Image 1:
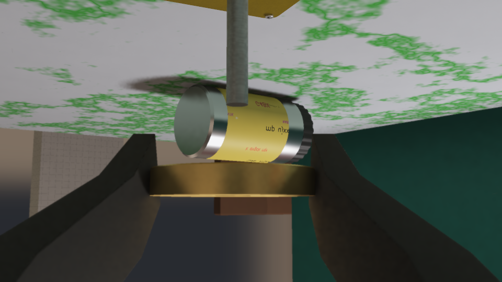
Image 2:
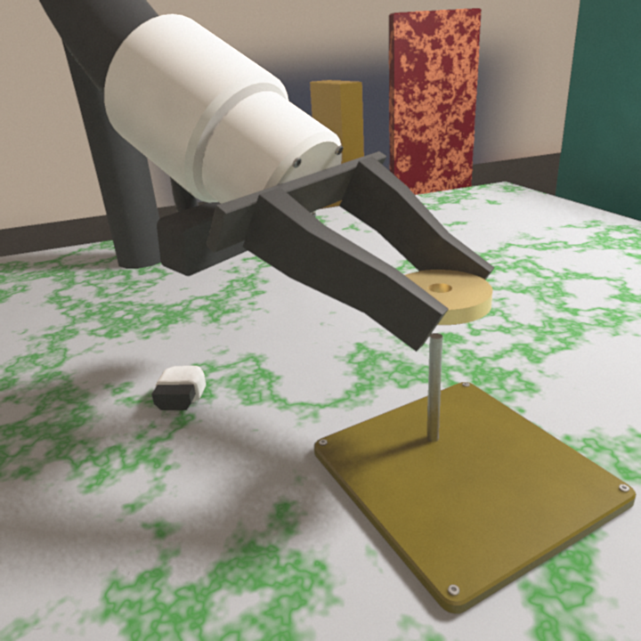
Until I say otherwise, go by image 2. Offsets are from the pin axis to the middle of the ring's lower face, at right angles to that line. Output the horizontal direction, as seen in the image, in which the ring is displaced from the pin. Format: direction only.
right
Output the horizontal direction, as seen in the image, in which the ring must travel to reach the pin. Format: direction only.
left
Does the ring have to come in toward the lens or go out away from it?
out
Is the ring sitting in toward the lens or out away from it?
in
